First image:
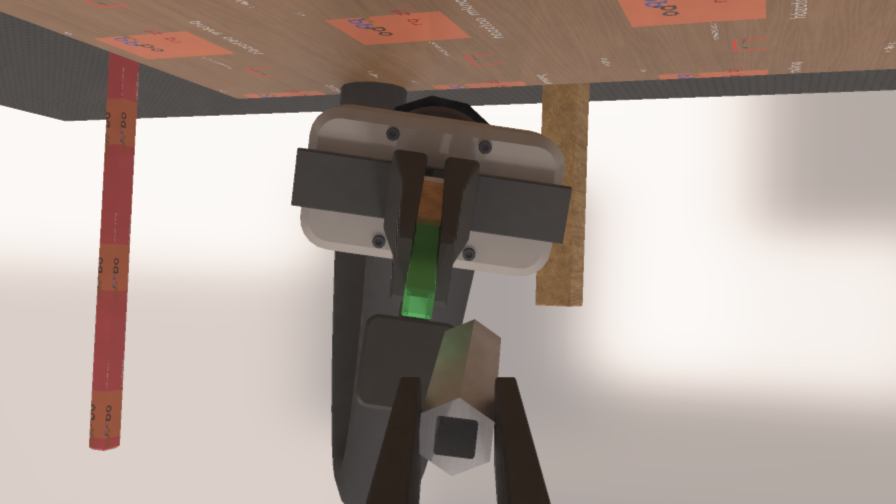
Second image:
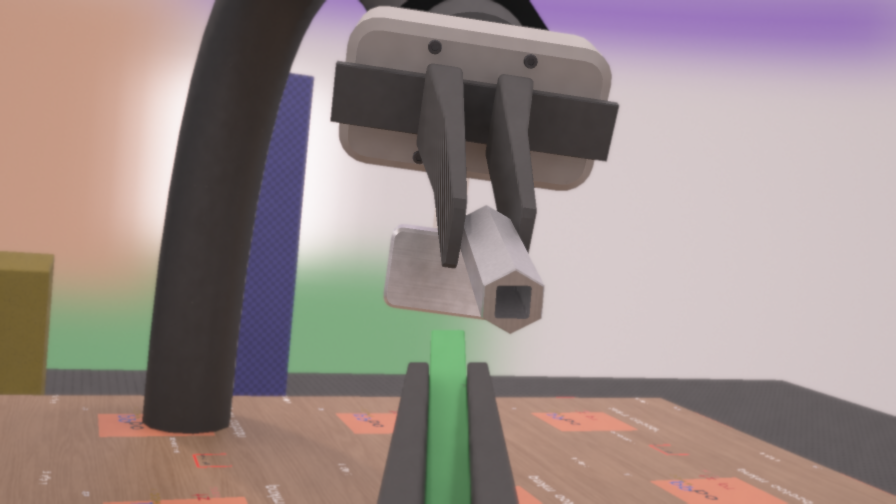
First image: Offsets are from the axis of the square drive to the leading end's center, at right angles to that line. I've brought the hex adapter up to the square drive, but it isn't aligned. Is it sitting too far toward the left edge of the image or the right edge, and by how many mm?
The right edge, 11.5 mm
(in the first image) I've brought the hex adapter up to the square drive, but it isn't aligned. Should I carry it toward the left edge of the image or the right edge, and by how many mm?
The left edge, 11.5 mm
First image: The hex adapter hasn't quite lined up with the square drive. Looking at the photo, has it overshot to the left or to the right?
It has overshot to the right.
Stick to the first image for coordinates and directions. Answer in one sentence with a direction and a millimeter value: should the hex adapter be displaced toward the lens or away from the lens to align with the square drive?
It should be displaced 8.6 mm toward the lens.
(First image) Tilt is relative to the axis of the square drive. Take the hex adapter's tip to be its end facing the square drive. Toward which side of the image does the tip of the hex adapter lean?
Right
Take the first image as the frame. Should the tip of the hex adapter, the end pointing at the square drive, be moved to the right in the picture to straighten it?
No
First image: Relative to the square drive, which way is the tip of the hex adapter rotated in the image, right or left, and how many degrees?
Right, 4 degrees
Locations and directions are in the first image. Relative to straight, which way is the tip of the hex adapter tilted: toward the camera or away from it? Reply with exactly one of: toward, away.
away
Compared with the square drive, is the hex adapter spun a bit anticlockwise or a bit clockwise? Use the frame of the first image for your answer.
anticlockwise
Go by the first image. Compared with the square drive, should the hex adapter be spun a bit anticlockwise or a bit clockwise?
clockwise
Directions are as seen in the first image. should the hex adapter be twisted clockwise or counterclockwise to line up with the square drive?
clockwise
